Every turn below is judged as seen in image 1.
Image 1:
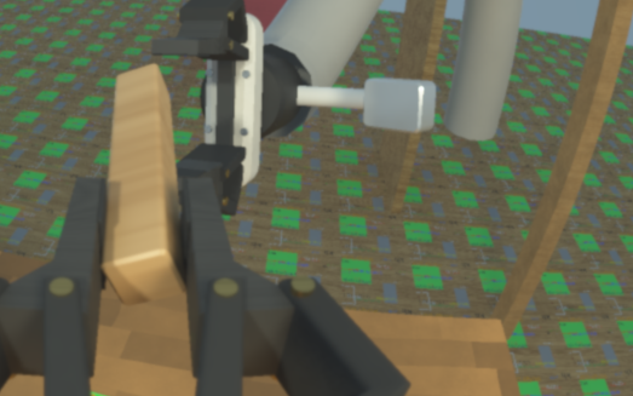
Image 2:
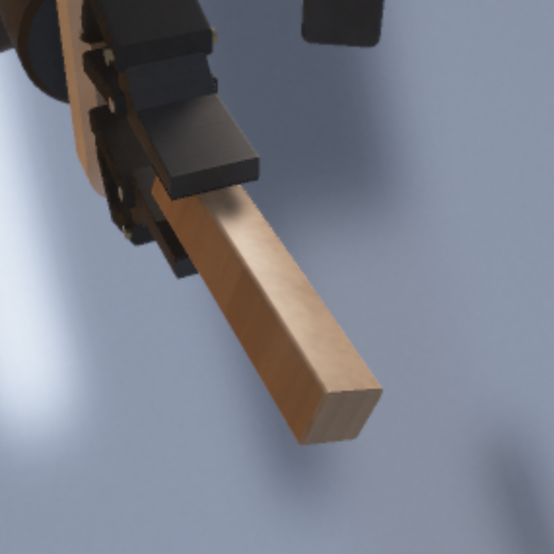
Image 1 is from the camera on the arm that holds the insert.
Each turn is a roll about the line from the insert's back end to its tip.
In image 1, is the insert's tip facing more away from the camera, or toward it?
Away

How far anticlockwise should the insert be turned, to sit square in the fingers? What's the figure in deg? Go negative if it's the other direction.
-20

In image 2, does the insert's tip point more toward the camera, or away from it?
Toward

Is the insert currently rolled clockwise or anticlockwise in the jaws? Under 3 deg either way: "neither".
Anticlockwise
